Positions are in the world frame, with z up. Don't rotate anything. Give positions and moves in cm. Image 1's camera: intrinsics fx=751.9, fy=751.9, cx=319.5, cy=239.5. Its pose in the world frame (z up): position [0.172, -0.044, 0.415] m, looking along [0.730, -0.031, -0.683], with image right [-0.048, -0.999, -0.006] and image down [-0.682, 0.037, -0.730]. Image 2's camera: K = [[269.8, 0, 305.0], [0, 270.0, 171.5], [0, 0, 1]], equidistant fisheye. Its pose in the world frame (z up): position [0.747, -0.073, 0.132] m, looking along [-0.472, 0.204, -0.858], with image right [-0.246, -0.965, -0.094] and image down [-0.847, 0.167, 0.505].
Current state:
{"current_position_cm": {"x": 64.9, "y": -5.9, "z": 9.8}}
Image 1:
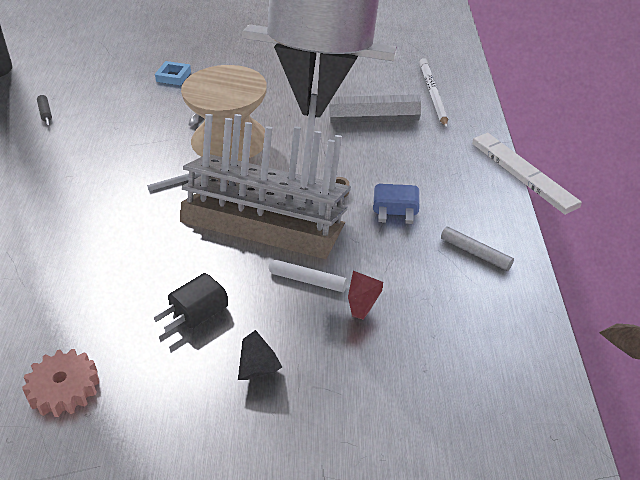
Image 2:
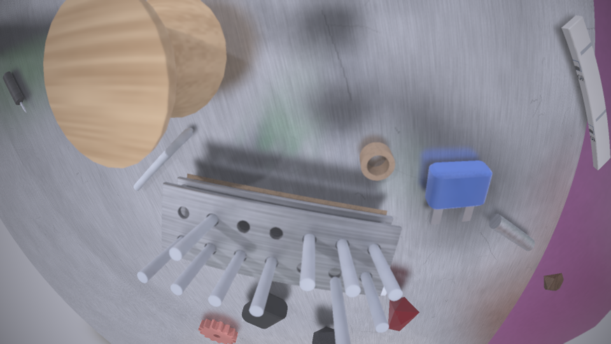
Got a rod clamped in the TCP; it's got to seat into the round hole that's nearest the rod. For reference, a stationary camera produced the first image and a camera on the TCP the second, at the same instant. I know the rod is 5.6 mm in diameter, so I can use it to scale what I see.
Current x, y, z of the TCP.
{"x": 64.9, "y": -5.9, "z": 9.8}
